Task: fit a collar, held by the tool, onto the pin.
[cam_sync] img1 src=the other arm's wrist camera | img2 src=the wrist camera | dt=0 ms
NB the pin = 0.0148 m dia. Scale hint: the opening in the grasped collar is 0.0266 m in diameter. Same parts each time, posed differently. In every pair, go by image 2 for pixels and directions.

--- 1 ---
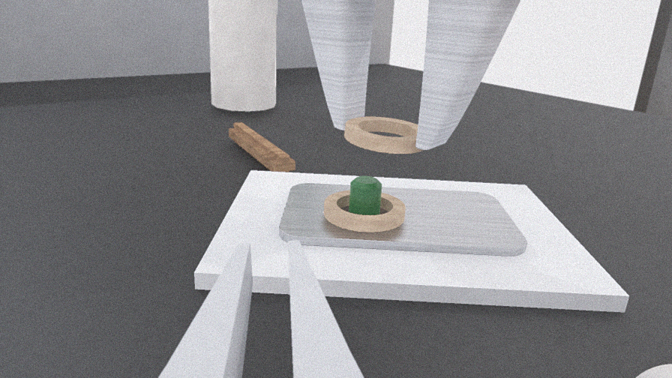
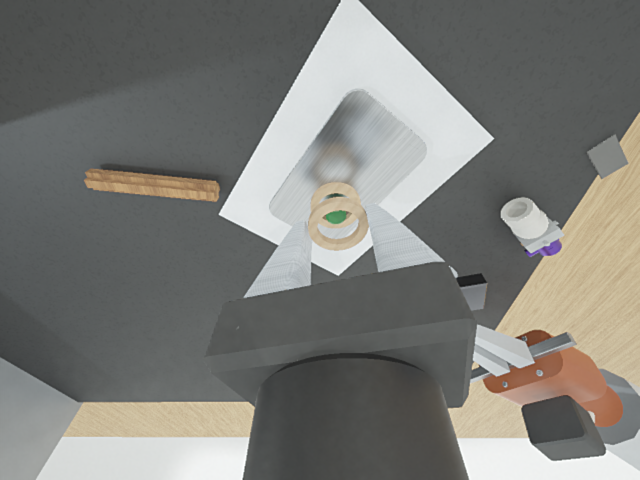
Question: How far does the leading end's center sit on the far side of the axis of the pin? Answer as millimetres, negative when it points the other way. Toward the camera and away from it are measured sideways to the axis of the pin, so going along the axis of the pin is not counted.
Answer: -9.2
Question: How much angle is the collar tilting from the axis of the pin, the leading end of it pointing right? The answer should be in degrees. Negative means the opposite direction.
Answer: -3
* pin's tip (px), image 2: x=336, y=218
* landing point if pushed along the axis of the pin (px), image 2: x=336, y=207
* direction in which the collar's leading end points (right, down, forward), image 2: [-0.04, -0.63, 0.77]
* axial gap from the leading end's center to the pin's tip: 17.8 mm

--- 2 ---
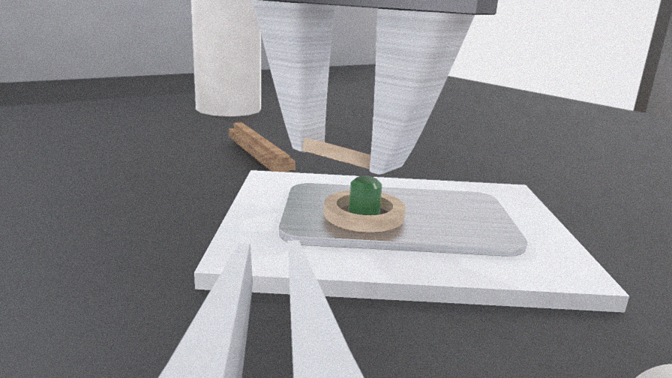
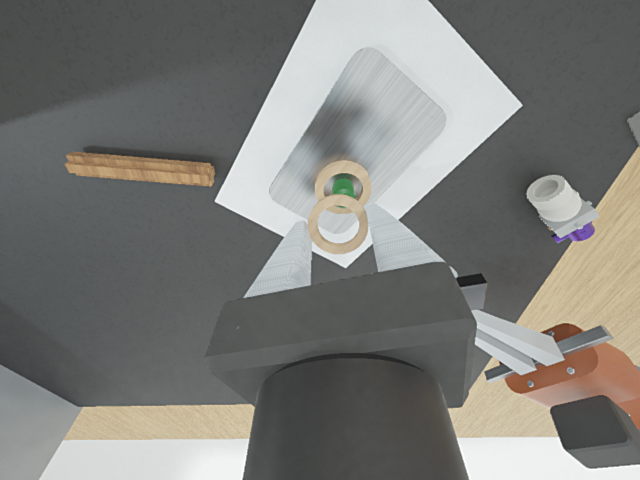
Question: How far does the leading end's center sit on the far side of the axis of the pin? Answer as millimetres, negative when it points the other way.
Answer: 11.0
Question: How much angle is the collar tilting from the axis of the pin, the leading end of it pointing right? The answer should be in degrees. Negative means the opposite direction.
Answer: 4
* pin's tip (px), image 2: x=344, y=200
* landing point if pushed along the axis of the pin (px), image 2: x=337, y=215
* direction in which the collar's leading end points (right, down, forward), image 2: [0.13, -0.35, 0.93]
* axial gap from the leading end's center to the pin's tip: 9.3 mm

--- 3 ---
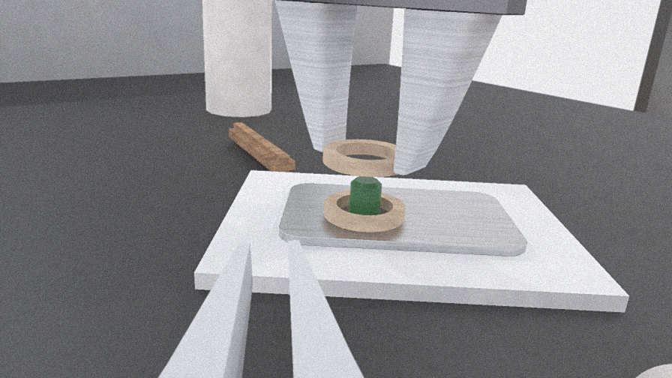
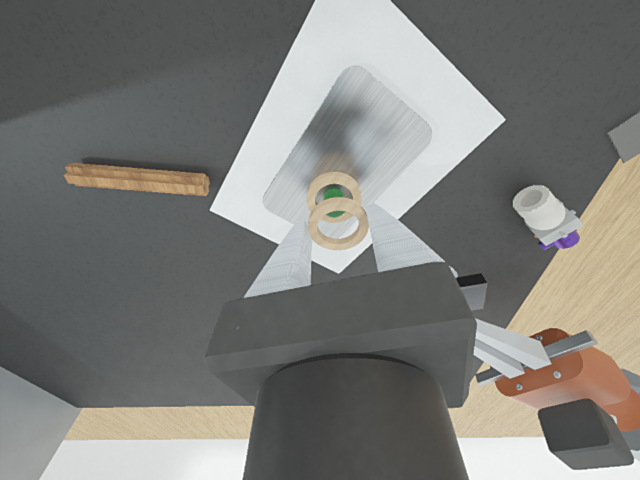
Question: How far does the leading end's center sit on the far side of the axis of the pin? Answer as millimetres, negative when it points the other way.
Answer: 3.2
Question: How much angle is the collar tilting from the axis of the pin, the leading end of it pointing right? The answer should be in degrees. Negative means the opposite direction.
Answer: 0
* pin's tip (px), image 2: x=334, y=210
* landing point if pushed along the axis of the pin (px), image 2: x=337, y=214
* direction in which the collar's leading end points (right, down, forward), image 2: [0.01, -0.65, 0.76]
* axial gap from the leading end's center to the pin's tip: 9.1 mm

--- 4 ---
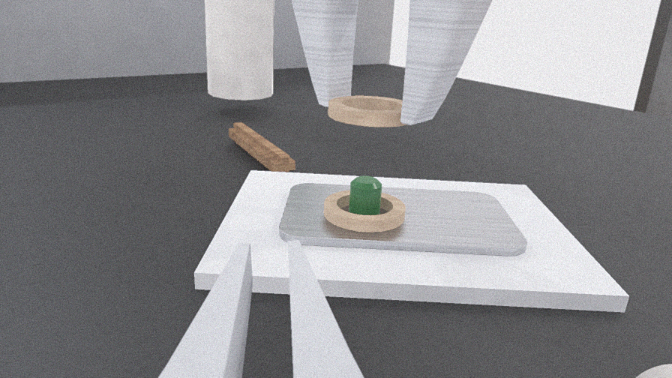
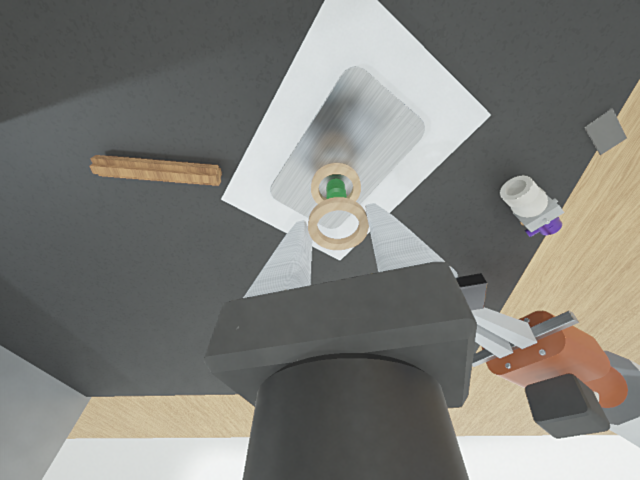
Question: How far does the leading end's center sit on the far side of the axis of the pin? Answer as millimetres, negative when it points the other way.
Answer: 0.0
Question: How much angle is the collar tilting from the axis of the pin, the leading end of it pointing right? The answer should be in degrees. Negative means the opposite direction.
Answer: 0
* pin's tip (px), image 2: x=336, y=198
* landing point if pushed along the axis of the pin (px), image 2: x=336, y=198
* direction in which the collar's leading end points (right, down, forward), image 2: [0.01, -0.65, 0.76]
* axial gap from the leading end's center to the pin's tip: 29.5 mm

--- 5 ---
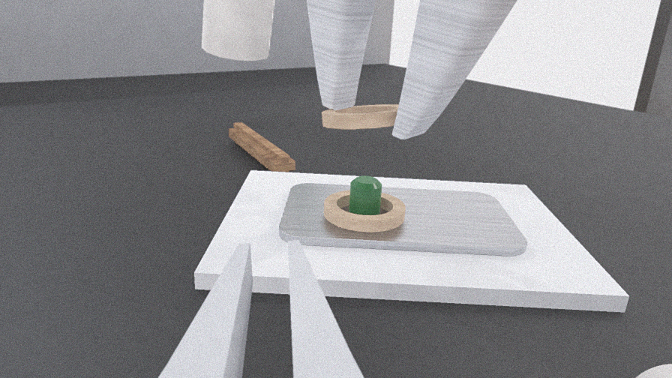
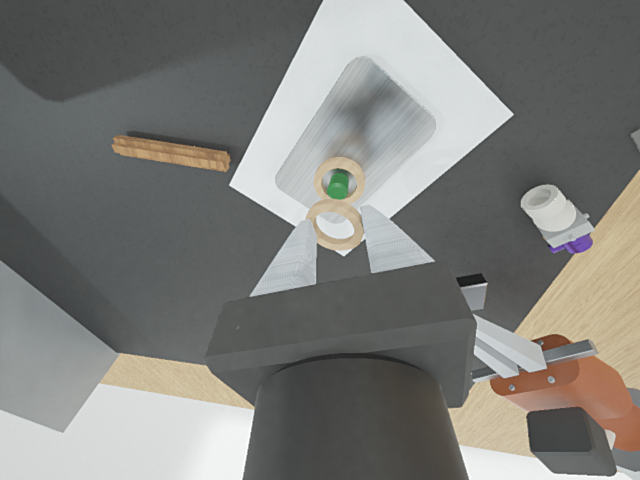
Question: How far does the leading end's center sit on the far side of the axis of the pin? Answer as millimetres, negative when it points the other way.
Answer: 4.0
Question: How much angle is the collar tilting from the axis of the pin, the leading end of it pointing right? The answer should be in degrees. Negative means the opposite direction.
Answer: 8
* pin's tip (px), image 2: x=336, y=193
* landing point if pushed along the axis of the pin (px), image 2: x=340, y=199
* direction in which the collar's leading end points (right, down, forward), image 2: [0.31, -0.67, 0.67]
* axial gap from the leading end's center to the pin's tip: 27.8 mm
